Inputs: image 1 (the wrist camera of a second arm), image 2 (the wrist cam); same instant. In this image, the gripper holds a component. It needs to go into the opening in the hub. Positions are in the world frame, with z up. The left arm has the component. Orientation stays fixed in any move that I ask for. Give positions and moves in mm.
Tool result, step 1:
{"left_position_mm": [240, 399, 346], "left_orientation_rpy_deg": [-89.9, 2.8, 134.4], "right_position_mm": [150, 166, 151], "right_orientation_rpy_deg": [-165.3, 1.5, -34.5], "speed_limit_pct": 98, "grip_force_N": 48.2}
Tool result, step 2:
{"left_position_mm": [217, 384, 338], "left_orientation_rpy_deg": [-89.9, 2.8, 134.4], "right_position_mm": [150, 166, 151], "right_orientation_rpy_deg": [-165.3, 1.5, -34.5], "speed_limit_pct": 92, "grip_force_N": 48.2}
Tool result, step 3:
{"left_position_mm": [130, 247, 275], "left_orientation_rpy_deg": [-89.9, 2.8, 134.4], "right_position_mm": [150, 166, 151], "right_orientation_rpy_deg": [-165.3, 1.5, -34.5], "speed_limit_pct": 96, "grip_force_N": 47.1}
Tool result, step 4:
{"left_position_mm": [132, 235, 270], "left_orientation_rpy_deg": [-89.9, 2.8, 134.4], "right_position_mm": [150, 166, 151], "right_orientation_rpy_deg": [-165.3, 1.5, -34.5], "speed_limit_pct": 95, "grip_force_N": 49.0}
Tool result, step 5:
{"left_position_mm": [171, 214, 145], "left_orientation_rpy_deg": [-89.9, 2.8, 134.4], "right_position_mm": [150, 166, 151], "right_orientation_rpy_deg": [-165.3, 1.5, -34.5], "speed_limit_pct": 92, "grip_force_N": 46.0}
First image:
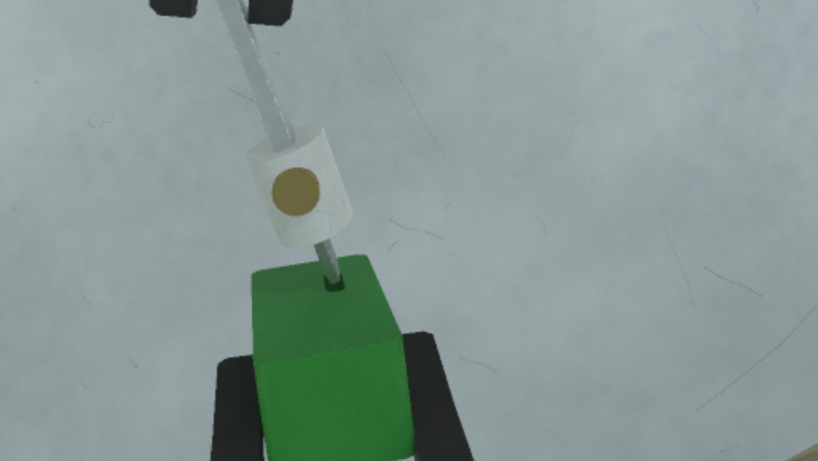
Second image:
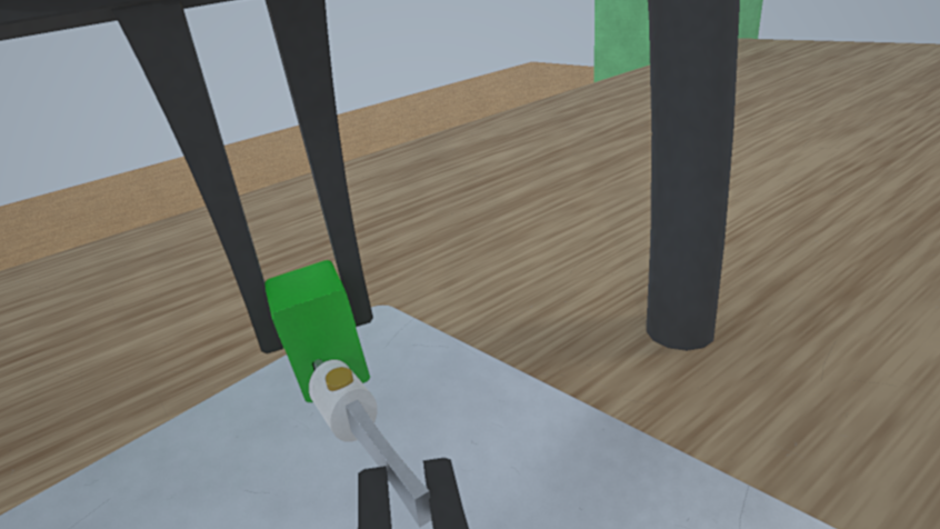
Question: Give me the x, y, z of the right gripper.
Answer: [150, 166, 151]
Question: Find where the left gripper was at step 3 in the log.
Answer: [130, 247, 275]
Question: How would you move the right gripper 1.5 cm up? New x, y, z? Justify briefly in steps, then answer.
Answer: Now at [150, 166, 151]
Move by [0, 0, 15]
x: 150 + 0 = 150
y: 166 + 0 = 166
z: 151 + 15 = 166
Answer: [150, 166, 166]
